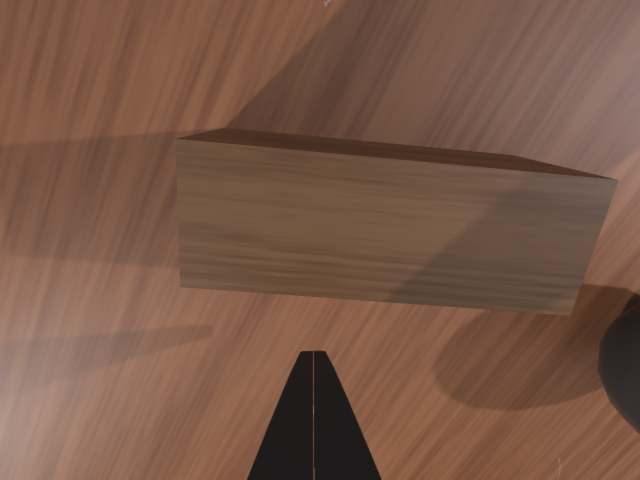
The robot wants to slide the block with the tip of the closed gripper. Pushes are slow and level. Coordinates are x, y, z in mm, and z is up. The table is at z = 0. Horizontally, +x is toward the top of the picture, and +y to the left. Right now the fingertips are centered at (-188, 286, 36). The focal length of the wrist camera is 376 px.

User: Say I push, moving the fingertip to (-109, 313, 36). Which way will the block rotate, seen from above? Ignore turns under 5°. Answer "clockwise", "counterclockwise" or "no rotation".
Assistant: clockwise

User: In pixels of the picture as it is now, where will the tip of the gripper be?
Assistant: (231, 159)

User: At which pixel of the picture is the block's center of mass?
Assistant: (375, 209)

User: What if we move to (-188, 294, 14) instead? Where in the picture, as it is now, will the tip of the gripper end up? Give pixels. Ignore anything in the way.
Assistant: (294, 326)

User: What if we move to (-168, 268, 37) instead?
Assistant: (357, 313)

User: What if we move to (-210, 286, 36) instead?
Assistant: (313, 397)

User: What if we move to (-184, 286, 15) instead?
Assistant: (312, 320)

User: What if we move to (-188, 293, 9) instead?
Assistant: (296, 319)

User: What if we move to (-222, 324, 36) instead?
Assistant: (226, 421)

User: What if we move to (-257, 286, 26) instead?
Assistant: (313, 458)

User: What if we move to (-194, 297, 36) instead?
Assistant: (284, 367)
